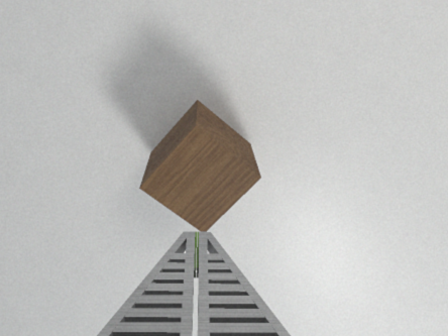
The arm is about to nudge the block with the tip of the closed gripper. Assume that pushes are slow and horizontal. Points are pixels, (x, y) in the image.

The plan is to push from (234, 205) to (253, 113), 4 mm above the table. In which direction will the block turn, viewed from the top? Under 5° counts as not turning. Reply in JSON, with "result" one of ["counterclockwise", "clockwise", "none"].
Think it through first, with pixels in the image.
In the image, it goes mostly up.
The center of mass is at (200, 163). Projected to the push's height, it's at (200, 150).
The push's line passes right of the center of mass.
Pushing up, right of the center of mass, turns it counterclockwise.
Answer: {"result": "counterclockwise"}
